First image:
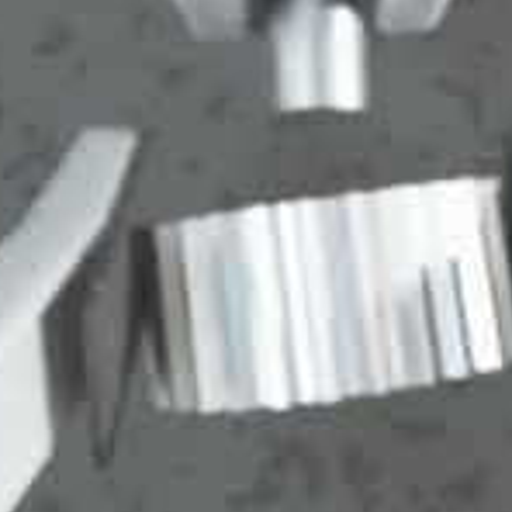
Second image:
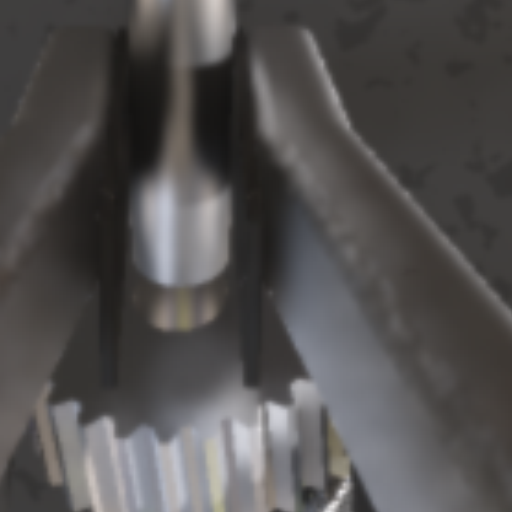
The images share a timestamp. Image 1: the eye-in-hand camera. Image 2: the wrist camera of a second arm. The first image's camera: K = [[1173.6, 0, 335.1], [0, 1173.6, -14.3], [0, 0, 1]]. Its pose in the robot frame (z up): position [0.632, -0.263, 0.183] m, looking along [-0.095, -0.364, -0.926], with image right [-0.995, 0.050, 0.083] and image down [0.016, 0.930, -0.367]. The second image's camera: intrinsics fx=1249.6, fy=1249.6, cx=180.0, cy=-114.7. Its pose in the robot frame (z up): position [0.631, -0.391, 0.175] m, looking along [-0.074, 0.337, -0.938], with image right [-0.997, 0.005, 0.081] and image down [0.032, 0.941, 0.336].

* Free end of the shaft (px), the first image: [318, 115]
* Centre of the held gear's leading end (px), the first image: [322, 206]
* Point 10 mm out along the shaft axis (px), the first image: [322, 201]
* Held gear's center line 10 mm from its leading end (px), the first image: [334, 292]
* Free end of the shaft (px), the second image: [180, 253]
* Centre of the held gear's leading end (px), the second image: [180, 292]
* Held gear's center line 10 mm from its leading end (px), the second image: [187, 348]
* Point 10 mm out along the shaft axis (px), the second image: [180, 318]
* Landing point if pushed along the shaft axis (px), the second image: [180, 228]
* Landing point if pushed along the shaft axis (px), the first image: [318, 123]
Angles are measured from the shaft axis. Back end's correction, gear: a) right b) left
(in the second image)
b
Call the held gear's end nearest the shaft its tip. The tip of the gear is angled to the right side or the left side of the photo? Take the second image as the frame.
It is angled to the left side.
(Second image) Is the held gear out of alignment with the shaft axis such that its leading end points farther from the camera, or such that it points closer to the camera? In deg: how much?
5° closer
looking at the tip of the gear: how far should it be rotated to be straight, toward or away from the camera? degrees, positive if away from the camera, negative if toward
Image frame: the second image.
+5°
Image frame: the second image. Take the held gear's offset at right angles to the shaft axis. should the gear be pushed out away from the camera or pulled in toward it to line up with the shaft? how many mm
pulled in toward the camera, 4.5 mm
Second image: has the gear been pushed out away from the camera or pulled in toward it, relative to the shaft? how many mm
pushed out away from the camera, 4.5 mm
